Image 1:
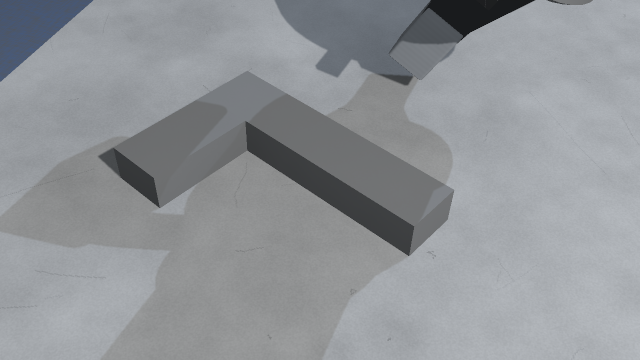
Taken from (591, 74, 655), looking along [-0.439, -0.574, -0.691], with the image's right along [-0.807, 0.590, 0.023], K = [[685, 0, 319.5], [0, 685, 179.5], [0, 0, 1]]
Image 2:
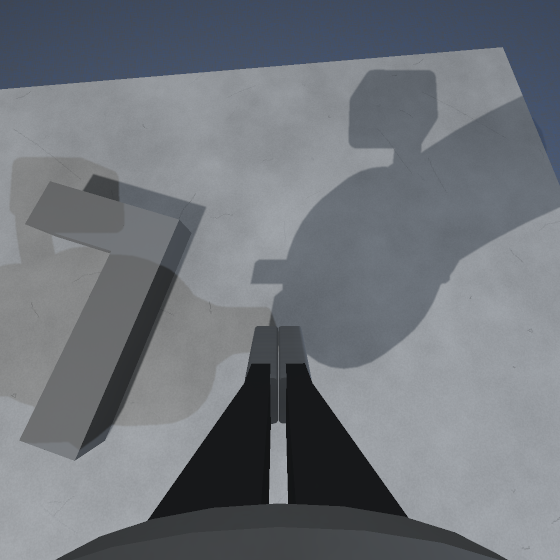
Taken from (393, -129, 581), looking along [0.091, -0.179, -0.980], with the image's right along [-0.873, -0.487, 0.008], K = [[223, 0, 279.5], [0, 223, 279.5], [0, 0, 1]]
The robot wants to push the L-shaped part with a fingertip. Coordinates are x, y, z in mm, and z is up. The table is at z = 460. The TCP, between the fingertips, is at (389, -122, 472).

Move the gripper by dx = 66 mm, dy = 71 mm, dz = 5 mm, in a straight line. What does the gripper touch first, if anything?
The L-shaped part
